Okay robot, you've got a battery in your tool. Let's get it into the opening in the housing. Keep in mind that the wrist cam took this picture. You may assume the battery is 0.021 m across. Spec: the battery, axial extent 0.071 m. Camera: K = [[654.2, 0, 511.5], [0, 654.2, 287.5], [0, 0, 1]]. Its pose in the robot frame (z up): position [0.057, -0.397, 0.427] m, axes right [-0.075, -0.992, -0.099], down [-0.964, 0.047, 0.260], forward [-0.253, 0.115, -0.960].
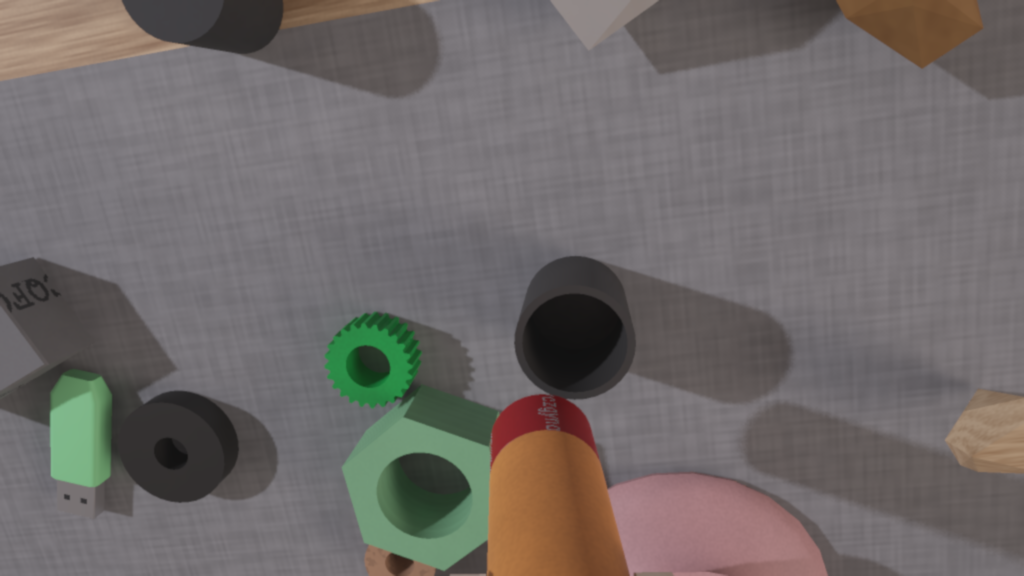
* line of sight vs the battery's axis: 30.5°
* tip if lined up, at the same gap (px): (574, 364)

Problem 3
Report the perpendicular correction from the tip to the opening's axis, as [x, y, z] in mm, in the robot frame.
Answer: [16.2, -7.5, 0.0]

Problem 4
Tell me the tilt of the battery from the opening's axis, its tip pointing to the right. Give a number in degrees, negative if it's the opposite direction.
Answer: -6.8

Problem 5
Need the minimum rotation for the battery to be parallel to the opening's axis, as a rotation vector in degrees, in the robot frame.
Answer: [-6, 3, 0]

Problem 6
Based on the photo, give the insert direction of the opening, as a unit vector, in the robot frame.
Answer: [0.00, 0.00, -1.00]
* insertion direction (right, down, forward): [0.10, -0.26, 0.96]
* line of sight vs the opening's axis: 19.9°
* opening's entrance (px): (574, 343)
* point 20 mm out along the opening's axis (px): (573, 380)

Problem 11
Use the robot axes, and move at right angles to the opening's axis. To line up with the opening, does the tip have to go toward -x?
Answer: no

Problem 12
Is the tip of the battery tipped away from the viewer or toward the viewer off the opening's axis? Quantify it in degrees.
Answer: toward, 1.8°

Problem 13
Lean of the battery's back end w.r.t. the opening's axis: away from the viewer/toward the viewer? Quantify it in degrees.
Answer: away, 1.8°
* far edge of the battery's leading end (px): (538, 483)
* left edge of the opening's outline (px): (522, 339)
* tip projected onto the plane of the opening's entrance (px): (544, 413)

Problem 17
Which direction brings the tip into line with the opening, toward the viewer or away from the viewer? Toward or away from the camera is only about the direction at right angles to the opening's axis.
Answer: toward
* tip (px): (541, 439)
